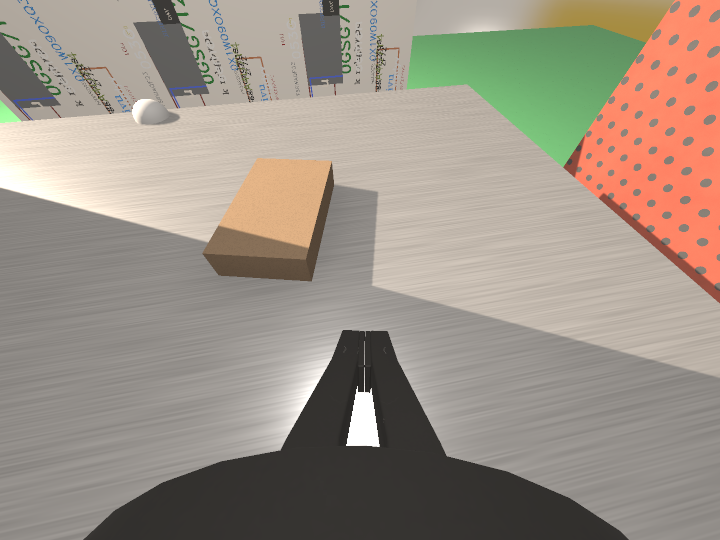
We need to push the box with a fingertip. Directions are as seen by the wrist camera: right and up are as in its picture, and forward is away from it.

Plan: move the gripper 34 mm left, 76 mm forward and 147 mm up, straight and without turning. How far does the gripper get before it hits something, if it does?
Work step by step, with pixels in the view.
Path of the gripper's tip: [364, 341] to [317, 121]
Height above the table: 15 mm to 43 mm
Nothing is in the way.
Answer: All the way

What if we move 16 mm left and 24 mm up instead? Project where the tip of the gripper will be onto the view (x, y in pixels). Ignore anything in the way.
[331, 290]

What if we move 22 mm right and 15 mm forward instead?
[406, 334]
